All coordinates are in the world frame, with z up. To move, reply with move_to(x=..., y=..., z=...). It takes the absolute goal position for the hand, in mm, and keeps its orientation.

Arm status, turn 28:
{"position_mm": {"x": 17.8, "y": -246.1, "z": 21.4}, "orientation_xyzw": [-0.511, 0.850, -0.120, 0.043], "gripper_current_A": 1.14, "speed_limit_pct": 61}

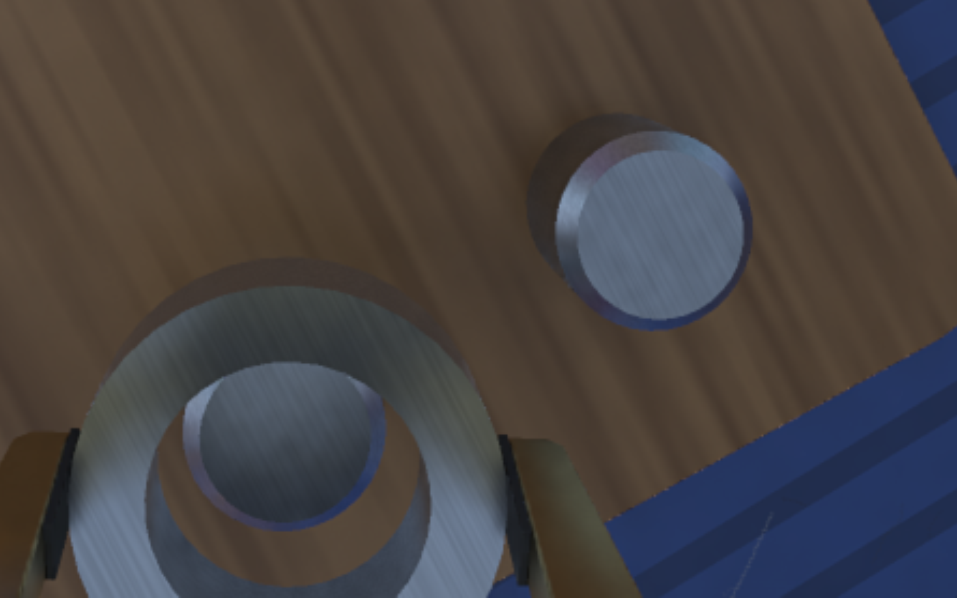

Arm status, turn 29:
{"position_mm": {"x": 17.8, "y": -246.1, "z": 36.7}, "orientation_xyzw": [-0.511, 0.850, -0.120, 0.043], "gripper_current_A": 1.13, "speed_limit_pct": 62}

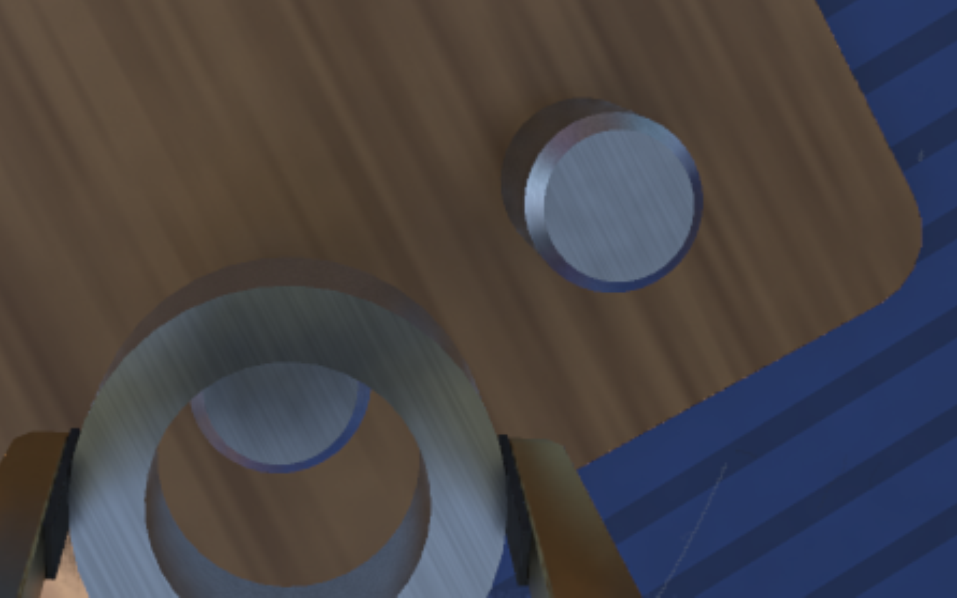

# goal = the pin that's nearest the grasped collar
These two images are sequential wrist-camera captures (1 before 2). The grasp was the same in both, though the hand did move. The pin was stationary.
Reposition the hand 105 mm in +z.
move_to(x=17.8, y=-246.1, z=141.7)
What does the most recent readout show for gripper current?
1.13 A
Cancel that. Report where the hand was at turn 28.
{"x": 17.8, "y": -246.1, "z": 21.4}
